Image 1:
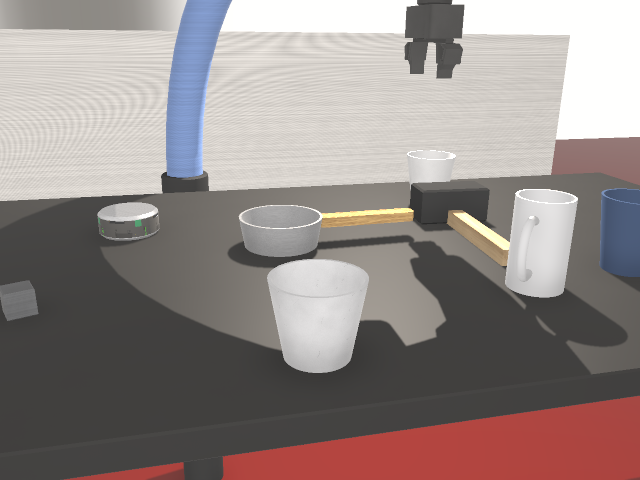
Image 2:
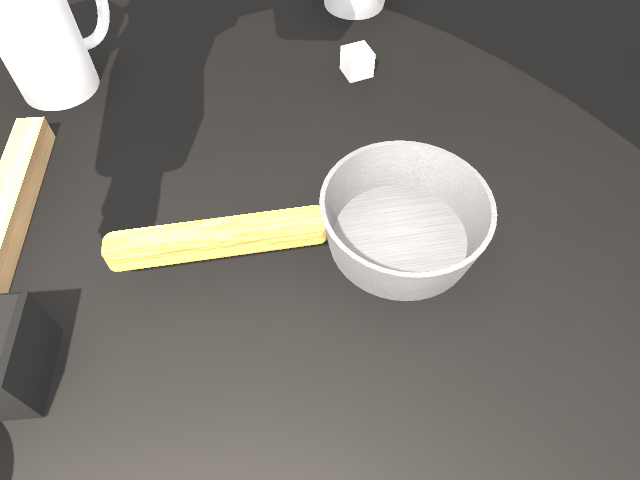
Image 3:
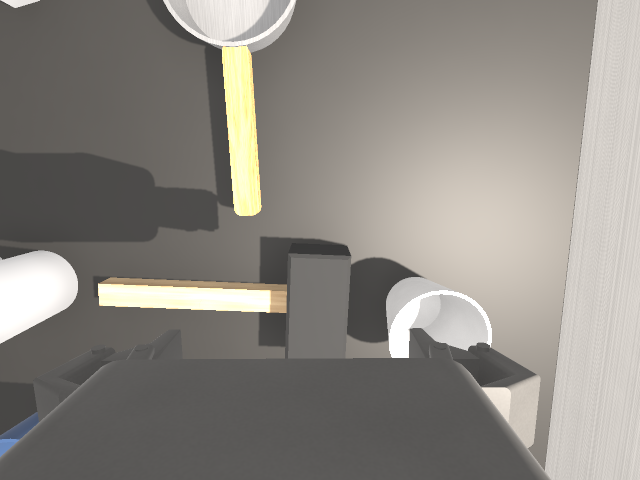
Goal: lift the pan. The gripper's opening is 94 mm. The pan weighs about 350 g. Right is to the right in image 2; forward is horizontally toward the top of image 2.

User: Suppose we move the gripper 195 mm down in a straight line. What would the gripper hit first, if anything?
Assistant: Nothing
